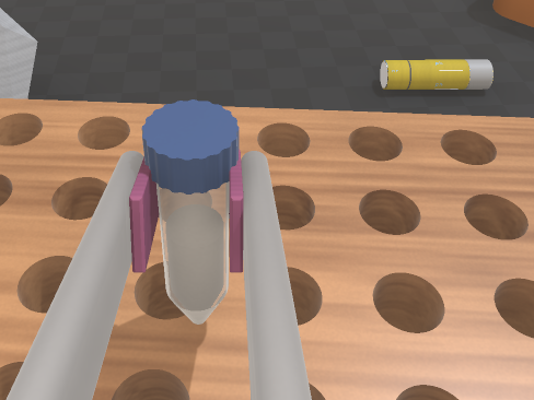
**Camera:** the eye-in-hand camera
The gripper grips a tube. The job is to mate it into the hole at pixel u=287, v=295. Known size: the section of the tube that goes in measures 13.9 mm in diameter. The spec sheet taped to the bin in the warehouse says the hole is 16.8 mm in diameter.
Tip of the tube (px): (198, 317)
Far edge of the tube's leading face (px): (199, 311)
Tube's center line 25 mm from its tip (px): (195, 245)
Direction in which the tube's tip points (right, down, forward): [0.00, 0.81, 0.59]
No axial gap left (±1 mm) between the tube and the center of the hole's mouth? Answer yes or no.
Yes
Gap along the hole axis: 0.0 cm
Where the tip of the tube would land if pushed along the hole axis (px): (198, 318)
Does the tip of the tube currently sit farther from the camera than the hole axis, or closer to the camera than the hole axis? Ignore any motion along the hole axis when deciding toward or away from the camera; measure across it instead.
Closer
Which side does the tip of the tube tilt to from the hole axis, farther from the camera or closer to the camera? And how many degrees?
1.4 deg closer
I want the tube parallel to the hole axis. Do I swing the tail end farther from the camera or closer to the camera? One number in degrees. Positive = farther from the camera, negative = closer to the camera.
-1.4
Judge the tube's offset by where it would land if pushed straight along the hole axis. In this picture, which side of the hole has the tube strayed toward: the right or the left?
It has strayed toward the left.
